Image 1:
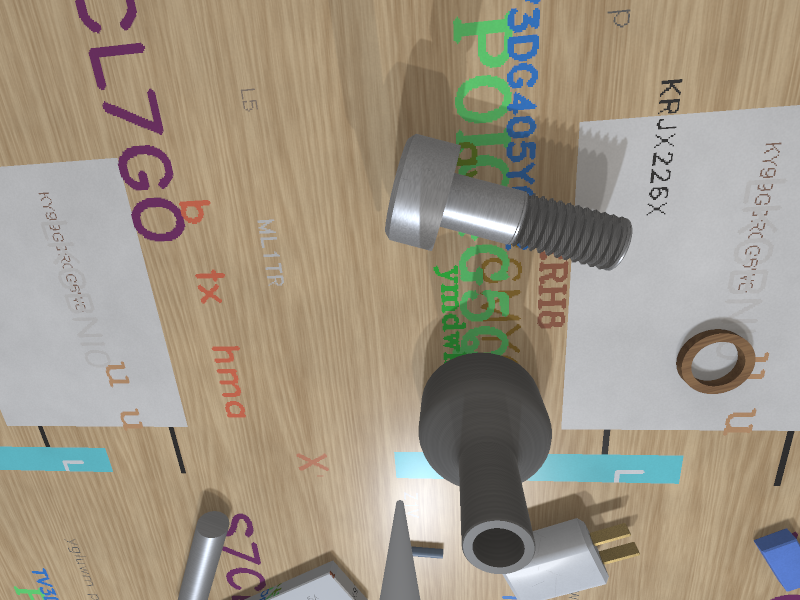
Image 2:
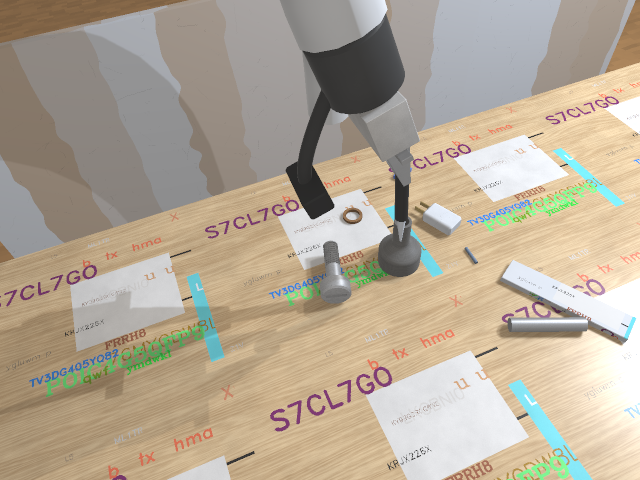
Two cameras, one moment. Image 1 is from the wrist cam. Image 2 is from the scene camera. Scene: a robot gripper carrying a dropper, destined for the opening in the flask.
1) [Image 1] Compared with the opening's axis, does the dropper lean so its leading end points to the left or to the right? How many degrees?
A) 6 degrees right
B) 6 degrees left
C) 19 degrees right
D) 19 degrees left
B

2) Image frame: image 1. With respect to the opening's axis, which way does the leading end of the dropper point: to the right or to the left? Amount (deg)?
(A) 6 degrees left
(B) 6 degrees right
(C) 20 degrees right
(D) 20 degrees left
A

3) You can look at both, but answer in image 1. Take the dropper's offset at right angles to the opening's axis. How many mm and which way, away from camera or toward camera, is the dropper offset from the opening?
17.8 mm toward the camera.

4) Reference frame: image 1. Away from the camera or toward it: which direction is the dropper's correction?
Away from the camera.
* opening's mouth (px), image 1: [498, 548]
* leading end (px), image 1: [399, 503]
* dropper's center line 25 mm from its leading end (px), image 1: [399, 585]
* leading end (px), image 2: [400, 240]
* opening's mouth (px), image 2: [402, 221]
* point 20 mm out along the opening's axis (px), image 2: [404, 209]
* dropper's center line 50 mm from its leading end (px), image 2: [401, 208]
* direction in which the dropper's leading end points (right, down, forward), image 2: [0.09, 0.71, 0.69]
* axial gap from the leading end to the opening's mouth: 2.7 mm
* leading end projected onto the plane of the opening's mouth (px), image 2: [400, 242]
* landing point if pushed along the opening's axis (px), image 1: [400, 496]

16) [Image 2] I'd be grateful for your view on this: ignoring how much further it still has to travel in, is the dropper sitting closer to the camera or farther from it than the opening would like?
closer
